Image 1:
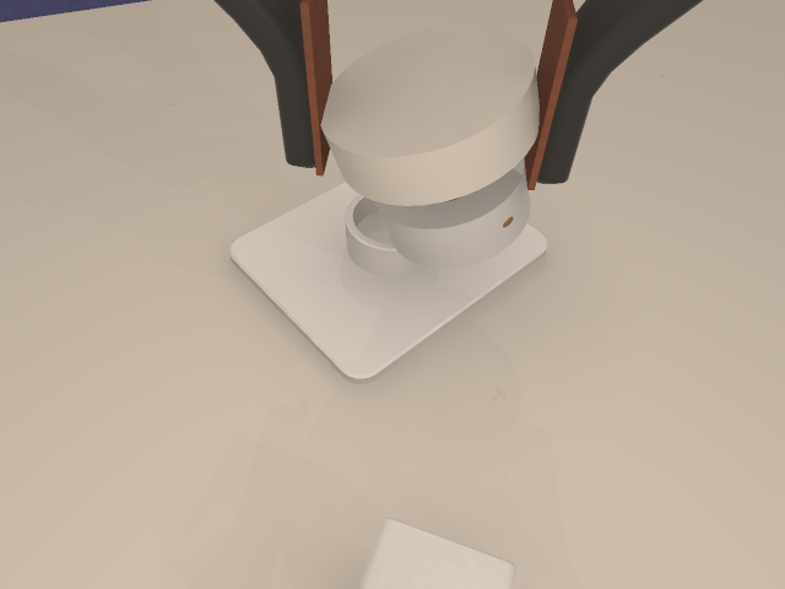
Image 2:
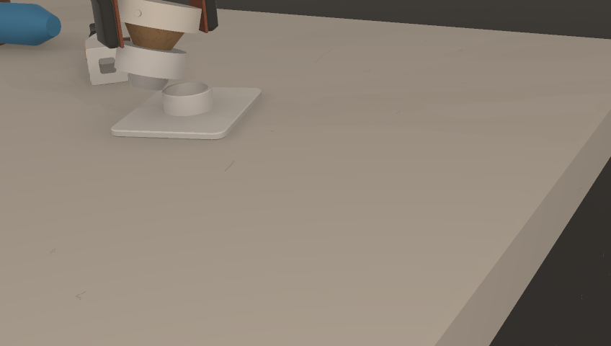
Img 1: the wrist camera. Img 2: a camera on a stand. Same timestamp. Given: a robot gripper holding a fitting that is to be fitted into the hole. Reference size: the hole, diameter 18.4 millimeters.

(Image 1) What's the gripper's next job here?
Swing the fitting's top 17° right and 3° away from the camera, pivoting on its lower end. Move the fitting 15 mm left and 7 mm away from the camera. Then slide it straight in.
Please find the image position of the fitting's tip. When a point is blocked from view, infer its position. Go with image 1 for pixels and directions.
(463, 235)
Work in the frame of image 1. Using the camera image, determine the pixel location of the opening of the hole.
(393, 215)
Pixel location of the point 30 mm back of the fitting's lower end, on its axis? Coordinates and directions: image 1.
(431, 118)
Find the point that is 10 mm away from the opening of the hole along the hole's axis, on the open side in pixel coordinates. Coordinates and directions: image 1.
(394, 179)
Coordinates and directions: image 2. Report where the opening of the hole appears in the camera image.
(186, 88)
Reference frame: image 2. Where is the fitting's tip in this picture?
(146, 87)
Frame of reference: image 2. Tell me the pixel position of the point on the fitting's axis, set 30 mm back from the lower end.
(156, 17)
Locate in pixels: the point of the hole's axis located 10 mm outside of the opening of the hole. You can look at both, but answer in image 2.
(184, 66)
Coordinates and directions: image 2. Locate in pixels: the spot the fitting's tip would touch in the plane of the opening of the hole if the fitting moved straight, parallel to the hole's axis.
(147, 91)
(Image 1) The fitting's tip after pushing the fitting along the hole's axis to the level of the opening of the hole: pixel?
(462, 243)
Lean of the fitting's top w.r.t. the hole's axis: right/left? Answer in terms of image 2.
Right
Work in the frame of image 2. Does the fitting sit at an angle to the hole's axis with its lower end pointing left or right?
Left
